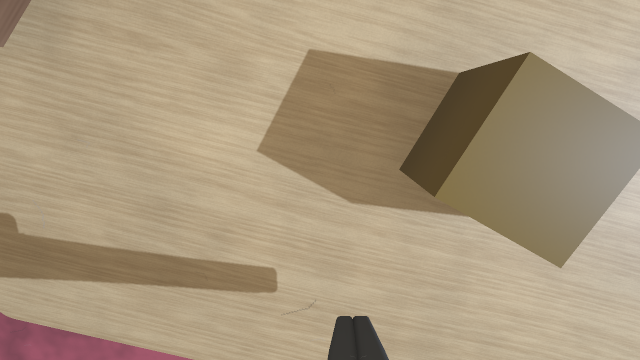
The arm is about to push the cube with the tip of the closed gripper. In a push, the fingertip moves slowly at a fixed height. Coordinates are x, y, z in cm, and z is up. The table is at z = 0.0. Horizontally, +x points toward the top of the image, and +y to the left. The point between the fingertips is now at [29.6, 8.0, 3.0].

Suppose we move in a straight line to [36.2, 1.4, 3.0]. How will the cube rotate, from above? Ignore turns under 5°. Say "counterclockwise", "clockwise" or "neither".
counterclockwise

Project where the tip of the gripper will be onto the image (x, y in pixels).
[534, 171]
